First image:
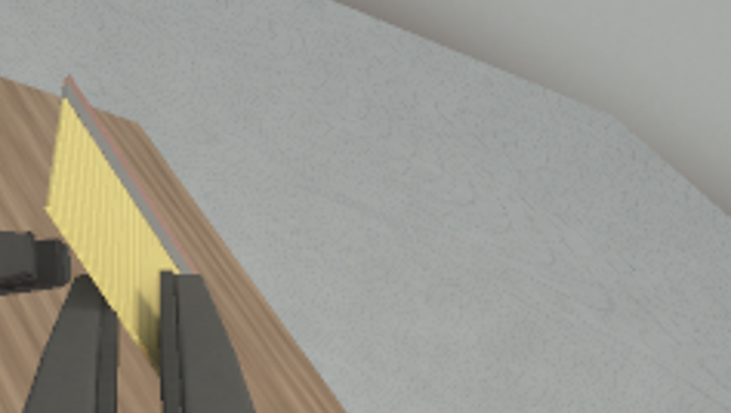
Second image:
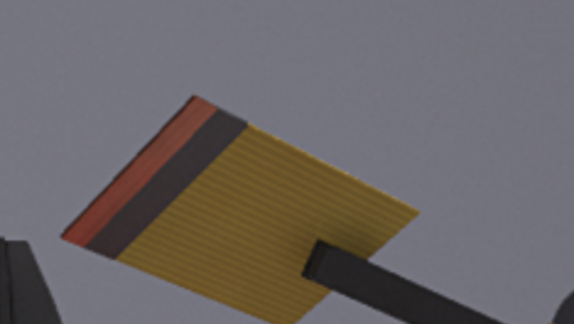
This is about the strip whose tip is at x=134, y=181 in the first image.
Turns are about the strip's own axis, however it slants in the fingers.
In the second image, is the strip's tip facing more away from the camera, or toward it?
Toward

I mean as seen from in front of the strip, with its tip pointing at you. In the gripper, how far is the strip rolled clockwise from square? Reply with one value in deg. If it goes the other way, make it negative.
32

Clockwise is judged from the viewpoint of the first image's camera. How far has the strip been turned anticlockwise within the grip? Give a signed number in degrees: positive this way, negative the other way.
32

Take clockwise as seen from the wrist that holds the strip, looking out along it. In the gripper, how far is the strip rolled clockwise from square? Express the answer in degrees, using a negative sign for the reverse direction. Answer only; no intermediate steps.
-32

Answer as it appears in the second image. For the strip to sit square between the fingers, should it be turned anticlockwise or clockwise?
Anticlockwise
